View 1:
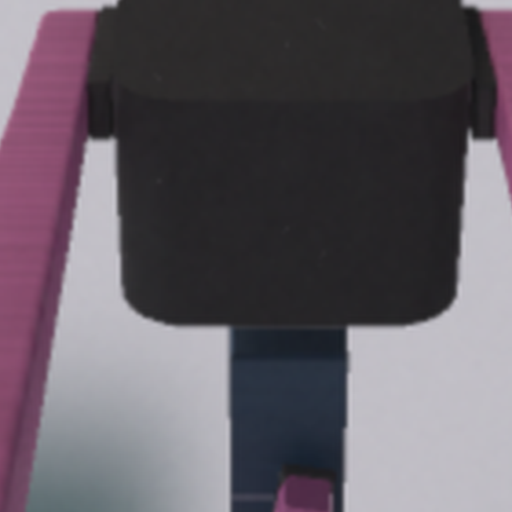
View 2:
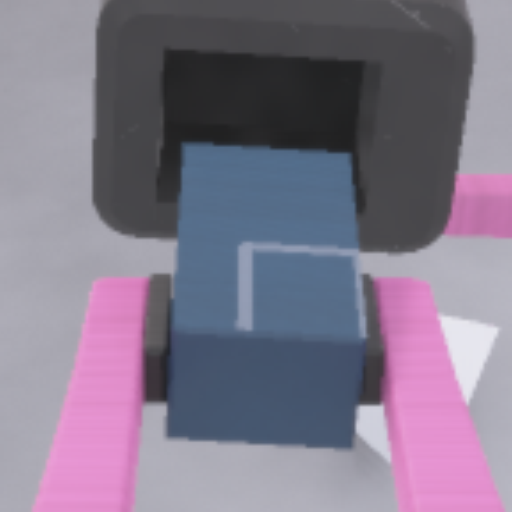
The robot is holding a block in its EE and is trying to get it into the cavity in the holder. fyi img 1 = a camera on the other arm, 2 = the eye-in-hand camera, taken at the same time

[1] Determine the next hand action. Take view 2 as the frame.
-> It's lined up and straight, so slide it straight in.
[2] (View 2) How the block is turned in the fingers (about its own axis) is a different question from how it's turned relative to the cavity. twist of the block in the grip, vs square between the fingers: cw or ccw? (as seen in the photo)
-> cw
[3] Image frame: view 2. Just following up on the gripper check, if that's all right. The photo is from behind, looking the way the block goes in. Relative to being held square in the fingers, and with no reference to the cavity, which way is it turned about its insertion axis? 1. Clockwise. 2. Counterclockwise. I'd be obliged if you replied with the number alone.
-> 1
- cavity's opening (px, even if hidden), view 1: [287, 195]
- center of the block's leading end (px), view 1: [287, 300]
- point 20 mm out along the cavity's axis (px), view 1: [285, 355]
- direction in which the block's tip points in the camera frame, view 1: [0.00, -0.86, -0.52]
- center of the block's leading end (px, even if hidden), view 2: [262, 198]
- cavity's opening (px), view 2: [266, 133]
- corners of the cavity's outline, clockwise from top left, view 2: [163, 48], [383, 62], [364, 214], [155, 201]
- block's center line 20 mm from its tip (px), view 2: [263, 310]
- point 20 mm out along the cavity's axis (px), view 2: [268, 232]
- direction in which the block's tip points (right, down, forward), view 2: [0.02, -0.54, 0.84]
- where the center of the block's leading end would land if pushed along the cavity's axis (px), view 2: [261, 135]
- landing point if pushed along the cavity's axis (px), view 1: [288, 192]
